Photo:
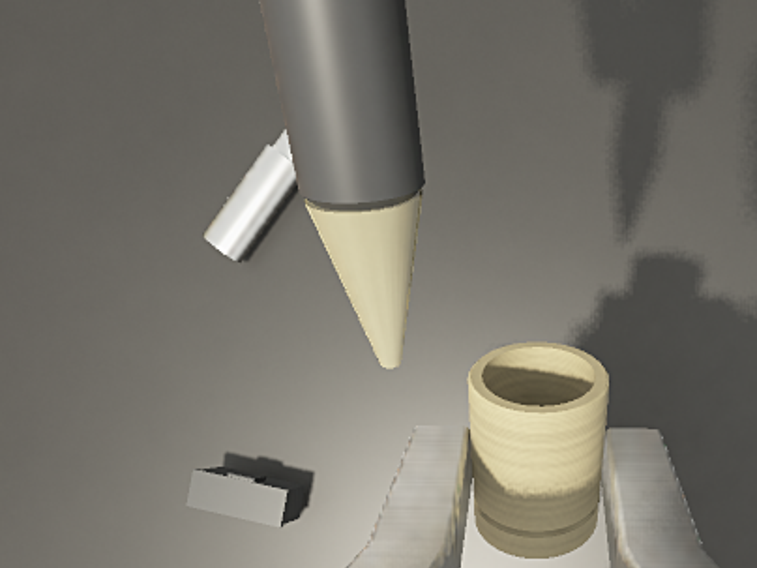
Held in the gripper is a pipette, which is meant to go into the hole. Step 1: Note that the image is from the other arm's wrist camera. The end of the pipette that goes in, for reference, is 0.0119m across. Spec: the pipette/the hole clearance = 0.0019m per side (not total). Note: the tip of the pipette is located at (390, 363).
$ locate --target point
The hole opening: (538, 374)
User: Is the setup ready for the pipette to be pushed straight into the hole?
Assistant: Not yet. Tilt the pipette's tail end 2° right and 3° to the near side, pivoting on its tip. Move the pipette 18.7 mm right and 10.5 mm to the far side. Then slide it straight in.
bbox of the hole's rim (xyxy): [482, 347, 595, 406]
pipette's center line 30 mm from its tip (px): (346, 81)
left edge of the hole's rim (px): (481, 376)
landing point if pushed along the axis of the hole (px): (398, 423)
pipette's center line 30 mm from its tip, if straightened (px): (356, 83)
